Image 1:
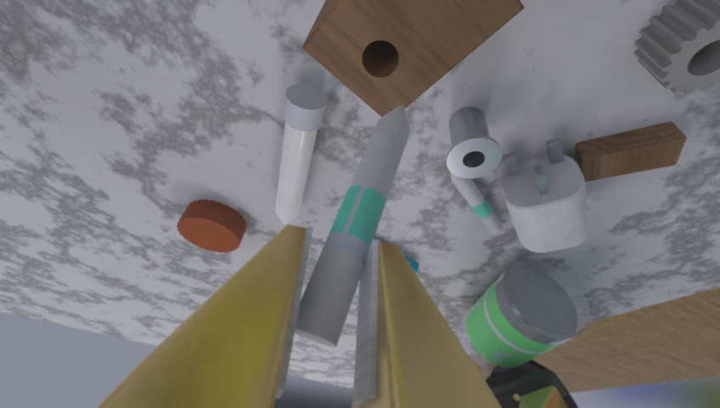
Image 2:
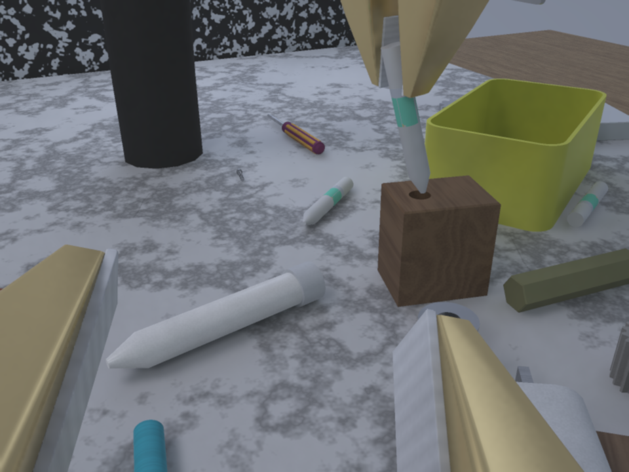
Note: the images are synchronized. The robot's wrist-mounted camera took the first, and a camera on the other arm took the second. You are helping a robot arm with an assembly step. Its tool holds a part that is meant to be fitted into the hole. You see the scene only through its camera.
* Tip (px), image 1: (400, 109)
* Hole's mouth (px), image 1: (380, 59)
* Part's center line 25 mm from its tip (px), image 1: (377, 169)
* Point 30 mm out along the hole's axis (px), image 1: (372, 118)
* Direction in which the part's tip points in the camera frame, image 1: [0.31, -0.81, 0.50]
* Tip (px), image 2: (423, 192)
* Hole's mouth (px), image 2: (419, 194)
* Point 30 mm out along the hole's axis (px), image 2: (424, 137)
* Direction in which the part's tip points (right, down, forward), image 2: [0.27, 0.86, 0.43]
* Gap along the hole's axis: 7.5 mm
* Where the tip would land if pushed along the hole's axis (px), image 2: (421, 206)
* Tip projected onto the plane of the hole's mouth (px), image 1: (401, 96)
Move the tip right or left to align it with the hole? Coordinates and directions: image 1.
Left
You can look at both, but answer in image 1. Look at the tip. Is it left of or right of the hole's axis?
Right
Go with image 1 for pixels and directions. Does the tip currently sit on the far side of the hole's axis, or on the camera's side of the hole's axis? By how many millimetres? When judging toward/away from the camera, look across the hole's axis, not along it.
11.4 mm to the far side
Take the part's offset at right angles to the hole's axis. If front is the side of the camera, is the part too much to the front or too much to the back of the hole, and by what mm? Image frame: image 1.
Too much to the back, 11.4 mm.
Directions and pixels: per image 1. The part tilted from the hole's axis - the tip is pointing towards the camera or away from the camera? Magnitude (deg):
8° towards
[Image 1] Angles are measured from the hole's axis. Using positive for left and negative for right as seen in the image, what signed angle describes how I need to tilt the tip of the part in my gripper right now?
13°
